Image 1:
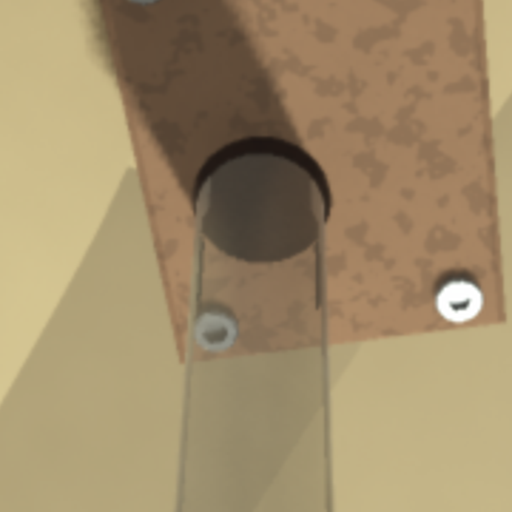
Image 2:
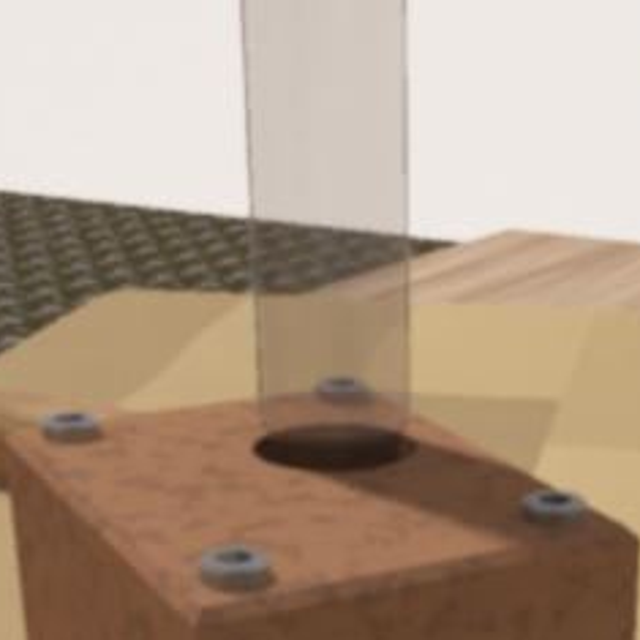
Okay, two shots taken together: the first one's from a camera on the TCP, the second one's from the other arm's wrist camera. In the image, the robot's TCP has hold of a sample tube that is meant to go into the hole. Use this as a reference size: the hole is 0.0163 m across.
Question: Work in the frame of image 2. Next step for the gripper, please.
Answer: It's lined up and straight, so push it straight in.
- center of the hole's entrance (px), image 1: [261, 201]
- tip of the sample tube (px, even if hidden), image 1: [260, 210]
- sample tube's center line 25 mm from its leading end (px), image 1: [258, 326]
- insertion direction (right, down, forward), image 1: [0.00, -0.69, 0.73]
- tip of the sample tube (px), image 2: [335, 427]
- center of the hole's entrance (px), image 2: [334, 446]
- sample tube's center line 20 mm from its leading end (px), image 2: [329, 220]
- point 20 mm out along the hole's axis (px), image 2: [329, 242]
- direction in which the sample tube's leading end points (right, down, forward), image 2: [-0.02, 0.91, 0.40]
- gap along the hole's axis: 2.0 mm
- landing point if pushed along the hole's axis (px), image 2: [335, 446]
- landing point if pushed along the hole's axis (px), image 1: [260, 201]
